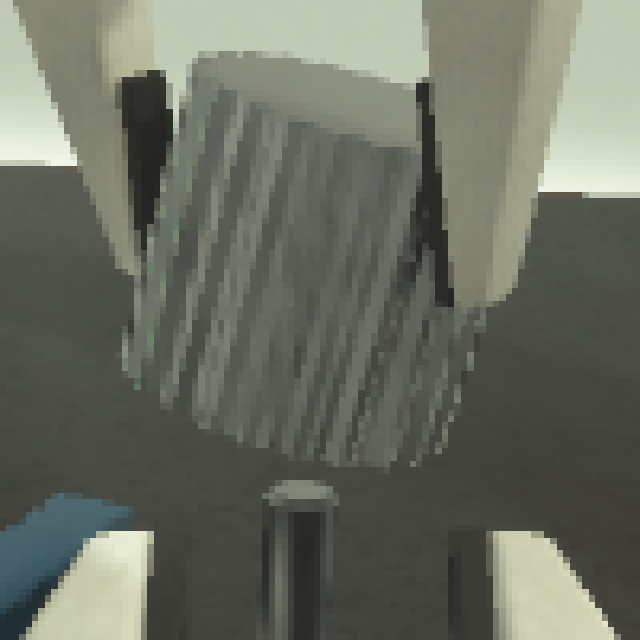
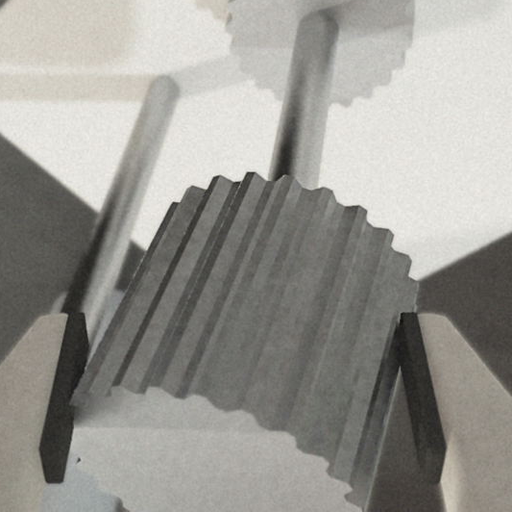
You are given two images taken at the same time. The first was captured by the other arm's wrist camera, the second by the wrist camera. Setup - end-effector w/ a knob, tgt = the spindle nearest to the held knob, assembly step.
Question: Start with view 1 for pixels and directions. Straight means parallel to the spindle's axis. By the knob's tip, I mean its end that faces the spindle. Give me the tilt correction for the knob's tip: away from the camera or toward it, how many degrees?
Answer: Toward the camera, 2°

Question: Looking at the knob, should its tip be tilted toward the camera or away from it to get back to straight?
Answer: toward

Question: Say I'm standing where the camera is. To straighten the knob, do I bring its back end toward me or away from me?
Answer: Away

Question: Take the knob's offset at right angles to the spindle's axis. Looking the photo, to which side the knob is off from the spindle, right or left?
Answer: Left

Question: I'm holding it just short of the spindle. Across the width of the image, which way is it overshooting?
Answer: To the left.

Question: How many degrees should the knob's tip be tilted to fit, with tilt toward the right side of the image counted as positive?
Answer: 11°

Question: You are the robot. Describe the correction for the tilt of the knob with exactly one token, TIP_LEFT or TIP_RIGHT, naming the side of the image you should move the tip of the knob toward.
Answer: TIP_RIGHT

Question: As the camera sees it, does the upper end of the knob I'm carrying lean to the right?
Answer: Yes

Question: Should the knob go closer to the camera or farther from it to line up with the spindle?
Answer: Farther

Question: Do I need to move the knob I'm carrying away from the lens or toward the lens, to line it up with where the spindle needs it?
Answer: I need to move it away from the lens.
